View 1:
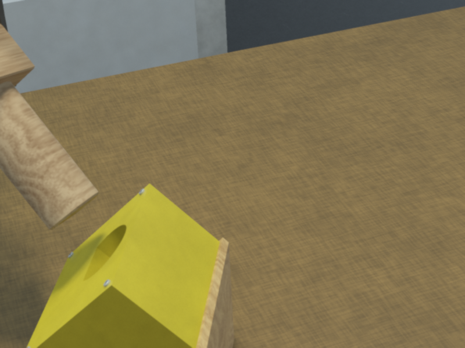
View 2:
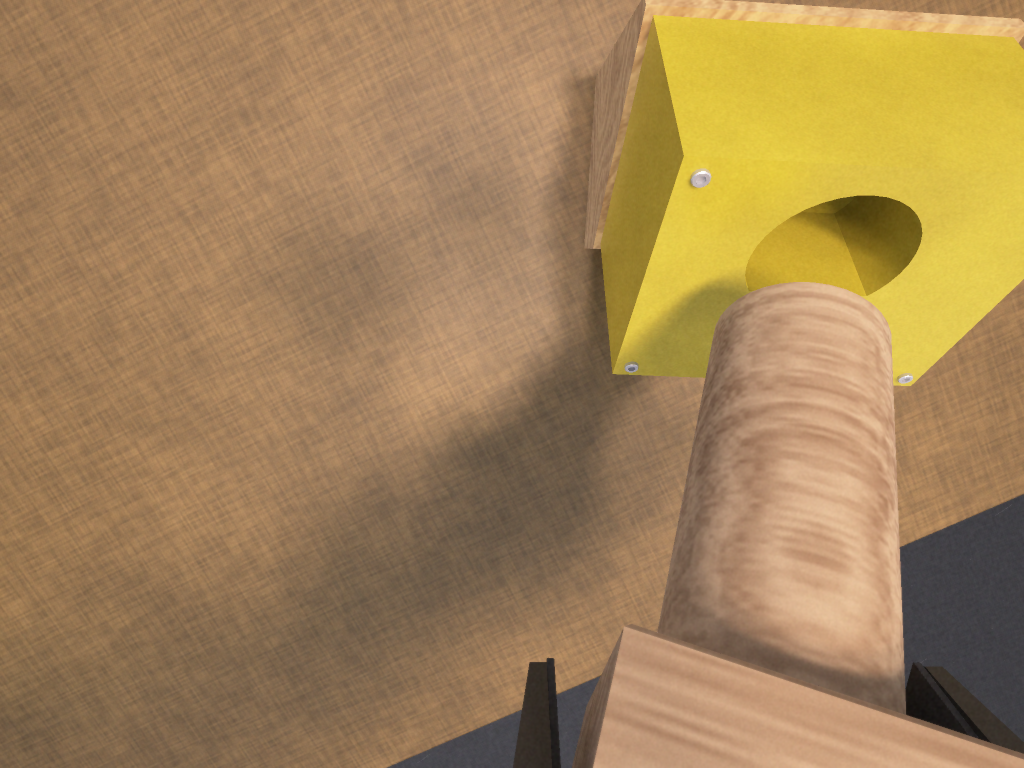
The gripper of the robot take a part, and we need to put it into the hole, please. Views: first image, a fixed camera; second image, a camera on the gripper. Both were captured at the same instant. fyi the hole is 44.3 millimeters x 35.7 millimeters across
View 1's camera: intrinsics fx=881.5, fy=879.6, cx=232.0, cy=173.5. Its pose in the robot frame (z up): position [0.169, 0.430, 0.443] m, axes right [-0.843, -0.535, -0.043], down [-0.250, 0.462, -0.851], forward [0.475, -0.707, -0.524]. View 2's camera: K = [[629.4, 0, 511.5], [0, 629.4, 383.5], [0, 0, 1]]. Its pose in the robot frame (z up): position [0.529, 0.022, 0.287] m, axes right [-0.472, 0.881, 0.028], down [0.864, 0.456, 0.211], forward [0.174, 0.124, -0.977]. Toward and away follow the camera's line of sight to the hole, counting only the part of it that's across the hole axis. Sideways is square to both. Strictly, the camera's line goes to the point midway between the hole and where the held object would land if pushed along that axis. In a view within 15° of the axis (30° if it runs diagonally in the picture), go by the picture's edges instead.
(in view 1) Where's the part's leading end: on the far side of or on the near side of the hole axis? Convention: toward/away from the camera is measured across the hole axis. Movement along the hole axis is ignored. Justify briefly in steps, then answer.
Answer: View 1: tip at [74, 213], hole at [103, 252]
View 2: tip at [797, 340], hole at [829, 260]
Let g be the gap along the axis, d the offset away from view 1's camera, and s the offset downward in view 1
s ≈ -8.4 mm
In view 1 it looks 29.7 mm out along the axis: 0.97 g + 0.23 d = 29.7
In view 2 it looks -12.7 mm across the axis (right is positive): -1.0 d = -12.7
Solving: g = 27.6 mm, d = 12.7 mm
=> Far side
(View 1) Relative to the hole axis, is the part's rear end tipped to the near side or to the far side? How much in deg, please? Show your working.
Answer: If it were straight, the part would be seen about 79° from end-on
It's seen about 92° from end-on
Its rear end leans 92 - 79 = 13° to the far side, so its tip points to the near side
=> 13° to the far side
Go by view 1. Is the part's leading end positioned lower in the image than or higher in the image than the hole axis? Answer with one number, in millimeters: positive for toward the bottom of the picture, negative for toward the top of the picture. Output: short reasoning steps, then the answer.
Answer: Tip at [74, 213], hole at [103, 252]
Gap along the axis ≈ 27.5 mm
Pushed straight in, it lands at [107, 239]
Its miss has a component of 13.3 px toward the top of the picture
Scale that way ≈ 1.59 px/mm
Offset = 13.3 / 1.59 = 8.4 mm
=> -8.4
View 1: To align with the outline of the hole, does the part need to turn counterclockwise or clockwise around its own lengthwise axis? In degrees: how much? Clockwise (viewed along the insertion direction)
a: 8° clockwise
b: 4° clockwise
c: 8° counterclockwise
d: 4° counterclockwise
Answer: b
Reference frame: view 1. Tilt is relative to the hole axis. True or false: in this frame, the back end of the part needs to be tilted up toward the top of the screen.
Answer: False
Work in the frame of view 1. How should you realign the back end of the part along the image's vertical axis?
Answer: Tilt it down
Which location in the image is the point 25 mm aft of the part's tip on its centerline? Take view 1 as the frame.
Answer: [49, 182]
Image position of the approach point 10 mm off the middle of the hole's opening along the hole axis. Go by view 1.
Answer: [90, 242]
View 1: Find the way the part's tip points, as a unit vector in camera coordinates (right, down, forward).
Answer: [0.62, 0.78, 0.03]
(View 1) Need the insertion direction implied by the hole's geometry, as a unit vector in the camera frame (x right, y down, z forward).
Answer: [0.72, 0.63, 0.29]
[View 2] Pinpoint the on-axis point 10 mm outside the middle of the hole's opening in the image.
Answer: [840, 287]
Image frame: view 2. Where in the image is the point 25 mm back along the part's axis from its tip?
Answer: [791, 419]
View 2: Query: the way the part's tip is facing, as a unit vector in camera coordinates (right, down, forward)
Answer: [0.32, -0.75, 0.57]
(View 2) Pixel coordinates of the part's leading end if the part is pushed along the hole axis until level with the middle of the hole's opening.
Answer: [773, 260]
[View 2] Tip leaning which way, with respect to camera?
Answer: Away from the camera.
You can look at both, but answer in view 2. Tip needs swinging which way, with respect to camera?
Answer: Toward the camera.
